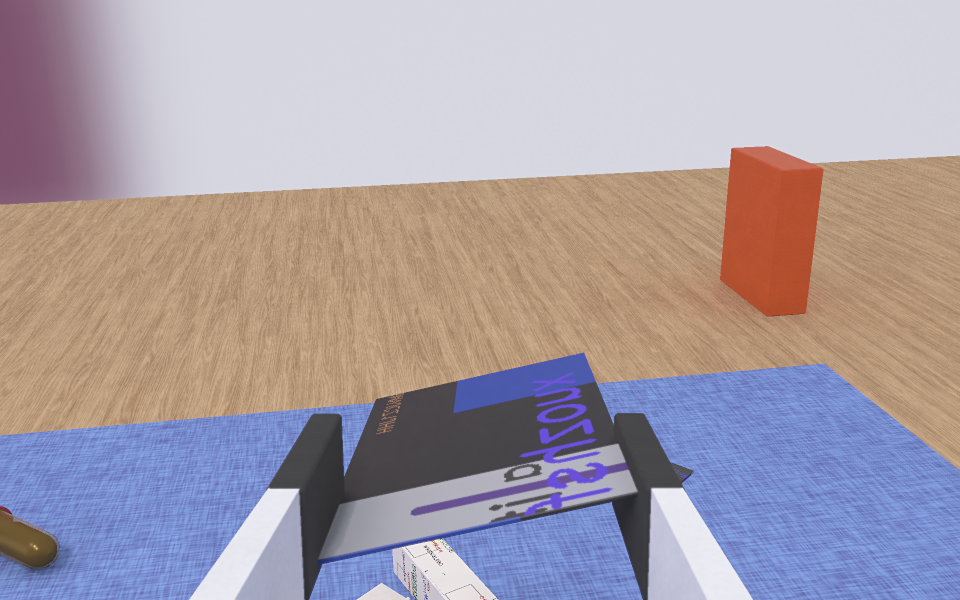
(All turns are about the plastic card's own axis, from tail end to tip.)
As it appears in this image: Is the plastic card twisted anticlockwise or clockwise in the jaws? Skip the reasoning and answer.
anticlockwise

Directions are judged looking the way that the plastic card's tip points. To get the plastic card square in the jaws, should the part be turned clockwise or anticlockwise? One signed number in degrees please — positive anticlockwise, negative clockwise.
-13

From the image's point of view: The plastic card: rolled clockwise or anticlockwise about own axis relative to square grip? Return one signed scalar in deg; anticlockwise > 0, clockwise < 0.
13
